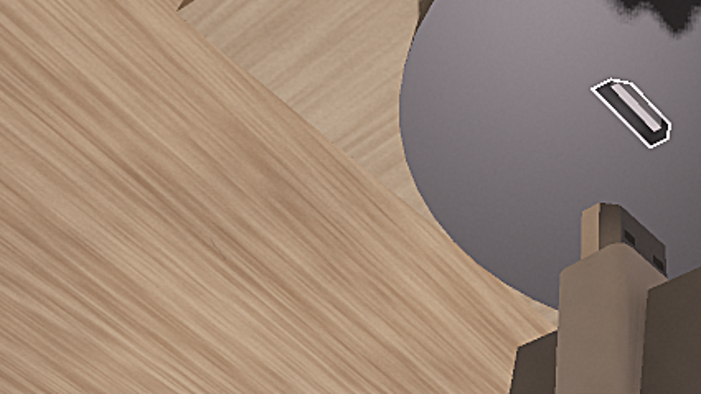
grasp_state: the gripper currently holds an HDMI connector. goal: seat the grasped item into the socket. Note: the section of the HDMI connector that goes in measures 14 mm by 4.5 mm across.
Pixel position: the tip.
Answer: (629, 231)
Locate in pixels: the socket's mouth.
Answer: (636, 111)
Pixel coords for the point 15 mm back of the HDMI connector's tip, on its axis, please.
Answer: (631, 331)
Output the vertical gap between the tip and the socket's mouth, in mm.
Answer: 27
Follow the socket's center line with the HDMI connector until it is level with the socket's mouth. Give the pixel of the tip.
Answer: (634, 90)
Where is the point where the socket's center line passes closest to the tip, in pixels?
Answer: (631, 253)
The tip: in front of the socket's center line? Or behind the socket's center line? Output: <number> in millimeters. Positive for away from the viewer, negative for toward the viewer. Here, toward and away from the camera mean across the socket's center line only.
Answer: -4
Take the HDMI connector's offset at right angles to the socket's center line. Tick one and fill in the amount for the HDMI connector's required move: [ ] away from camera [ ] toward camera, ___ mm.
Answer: Away from camera, 4 mm
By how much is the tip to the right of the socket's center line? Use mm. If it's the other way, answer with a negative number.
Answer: 0
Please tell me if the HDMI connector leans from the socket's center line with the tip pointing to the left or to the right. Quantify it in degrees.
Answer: 2.8° left
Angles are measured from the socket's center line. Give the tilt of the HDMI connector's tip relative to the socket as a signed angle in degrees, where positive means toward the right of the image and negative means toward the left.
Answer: -2.8°
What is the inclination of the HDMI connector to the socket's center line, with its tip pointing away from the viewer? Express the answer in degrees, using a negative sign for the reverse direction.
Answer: -0.1
